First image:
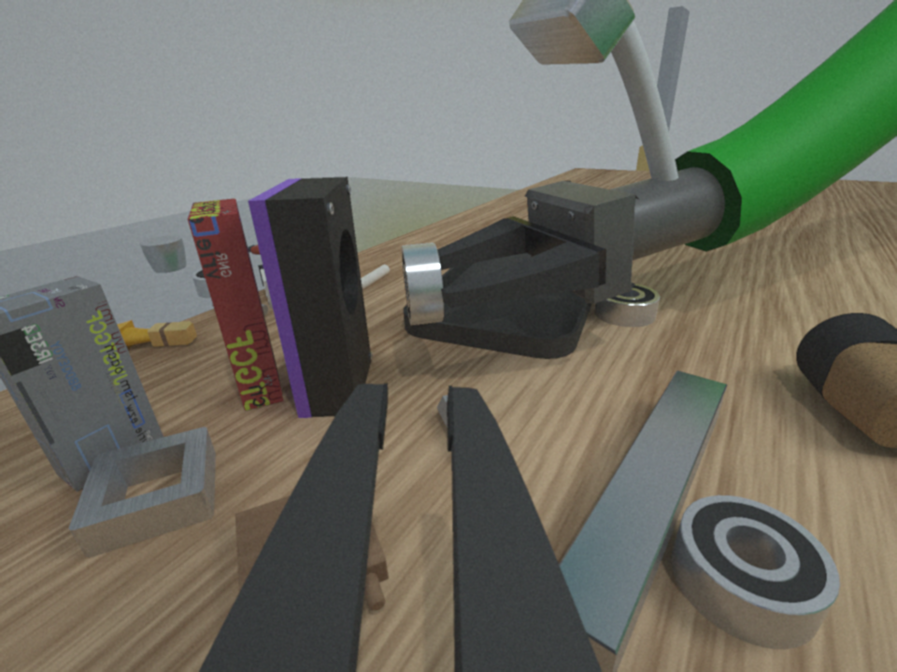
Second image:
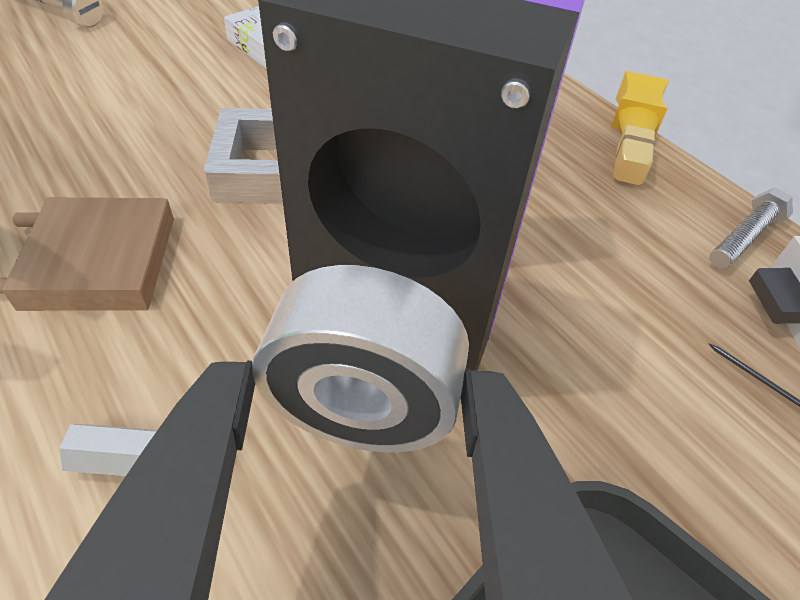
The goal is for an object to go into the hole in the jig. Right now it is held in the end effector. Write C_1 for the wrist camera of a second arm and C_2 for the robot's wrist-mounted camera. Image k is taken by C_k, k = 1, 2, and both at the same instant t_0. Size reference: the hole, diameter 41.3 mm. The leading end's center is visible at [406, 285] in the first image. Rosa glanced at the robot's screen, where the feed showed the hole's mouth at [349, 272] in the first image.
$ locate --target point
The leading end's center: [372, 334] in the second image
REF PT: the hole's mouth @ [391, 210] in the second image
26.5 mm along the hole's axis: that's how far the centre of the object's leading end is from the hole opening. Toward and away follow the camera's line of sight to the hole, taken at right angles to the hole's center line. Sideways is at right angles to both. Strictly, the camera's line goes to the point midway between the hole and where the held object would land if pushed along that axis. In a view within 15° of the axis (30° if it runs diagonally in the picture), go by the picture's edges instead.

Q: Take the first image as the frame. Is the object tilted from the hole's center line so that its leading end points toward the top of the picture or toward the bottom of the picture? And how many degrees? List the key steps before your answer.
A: Leading end at [406, 285]
10 mm back along its center line: [425, 283]
If it were straight, that would be at [425, 284]
The difference has a component of 1.2 px toward the top of the picture
At about 1.96 px/mm, that's 1.2 / 1.96 = 0.6 mm
Its rear end leans asin(0.6 / 10) = 3° that way, so its leading end points toward the bottom of the picture
Answer: 3° down
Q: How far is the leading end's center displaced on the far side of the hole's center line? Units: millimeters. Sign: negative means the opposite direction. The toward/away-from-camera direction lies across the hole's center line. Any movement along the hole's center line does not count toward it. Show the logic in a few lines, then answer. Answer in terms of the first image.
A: The first image: leading end at [406, 285], hole at [349, 272]
The second image: leading end at [372, 334], hole at [391, 210]
Let g be the gap along the axis, d the offset away from the first image's camera, and s the offset downward in the first image
s ≈ 7.8 mm
In the first image it looks 27.9 mm out along the axis: 0.98 g + 0.2 d = 27.9
In the second image it looks 9.7 mm across the axis (right is positive): 1.0 d = 9.7
Solving: g = 26.5 mm, d = 9.7 mm
Answer: 9.7
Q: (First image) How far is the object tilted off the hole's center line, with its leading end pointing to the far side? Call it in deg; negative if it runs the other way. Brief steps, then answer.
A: If it were straight, the object would be seen about 85° from end-on
It's seen about 93° from end-on
Its rear end leans 93 - 85 = 8° to the far side, so its leading end points to the near side
Answer: -8
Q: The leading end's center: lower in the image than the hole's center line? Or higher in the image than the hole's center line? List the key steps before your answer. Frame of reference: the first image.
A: Leading end at [406, 285], hole at [349, 272]
Gap along the axis ≈ 26.5 mm
Pushed straight in, it lands at [354, 287]
Its miss has a component of 15.6 px toward the bottom of the picture
Scale that way ≈ 2.02 px/mm
Offset = 15.6 / 2.02 = 7.7 mm
Answer: Lower
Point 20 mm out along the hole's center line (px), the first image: [390, 270]
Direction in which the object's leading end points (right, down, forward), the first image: [-0.98, 0.12, -0.13]
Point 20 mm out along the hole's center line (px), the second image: [356, 270]
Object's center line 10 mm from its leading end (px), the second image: [360, 373]
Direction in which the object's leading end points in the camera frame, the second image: [0.21, -0.73, 0.65]
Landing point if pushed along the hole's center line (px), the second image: [414, 251]
